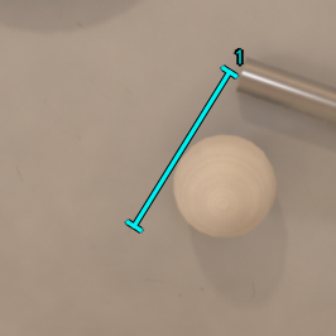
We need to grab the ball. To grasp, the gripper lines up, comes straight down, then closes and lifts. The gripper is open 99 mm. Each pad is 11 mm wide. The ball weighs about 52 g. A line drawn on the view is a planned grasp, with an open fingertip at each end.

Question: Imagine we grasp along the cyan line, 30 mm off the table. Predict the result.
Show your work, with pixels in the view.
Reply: Open fingertips: [134, 226] and [229, 72]
Way in: clear.
The fingers overlap it by 8 mm from their tips.
They only catch its edge, so the first finger pushes it aside.
Answer: A finger catches its edge, and pushes it aside.
